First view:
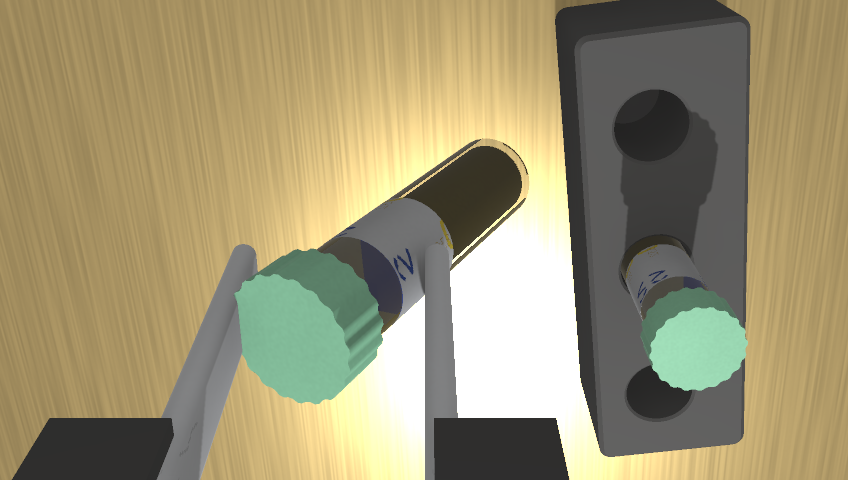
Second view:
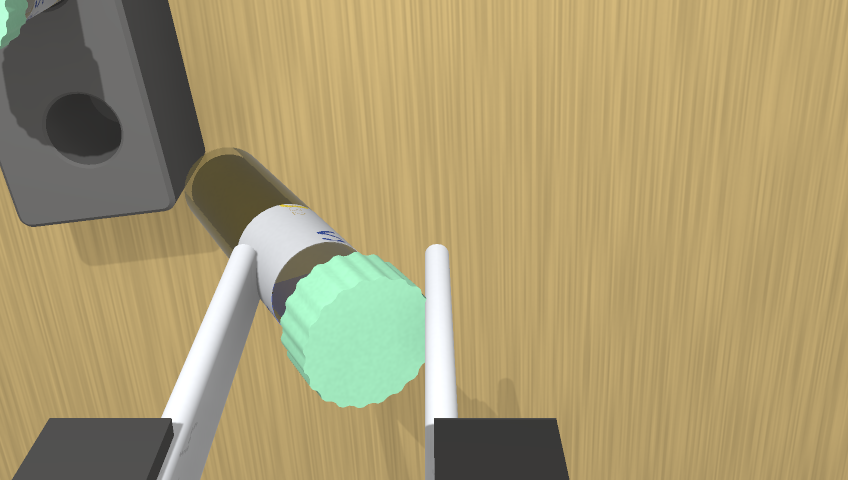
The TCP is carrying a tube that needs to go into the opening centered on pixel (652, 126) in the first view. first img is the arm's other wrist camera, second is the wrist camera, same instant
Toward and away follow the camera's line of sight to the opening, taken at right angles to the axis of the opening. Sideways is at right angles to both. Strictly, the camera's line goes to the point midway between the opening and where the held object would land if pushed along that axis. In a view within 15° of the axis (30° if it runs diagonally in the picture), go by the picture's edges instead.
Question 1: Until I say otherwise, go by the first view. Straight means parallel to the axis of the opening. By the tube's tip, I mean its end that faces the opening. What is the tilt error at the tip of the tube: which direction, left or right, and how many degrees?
Right, 25.4°
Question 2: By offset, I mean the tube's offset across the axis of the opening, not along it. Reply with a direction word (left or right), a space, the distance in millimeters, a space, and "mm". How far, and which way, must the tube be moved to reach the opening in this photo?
right 36.8 mm
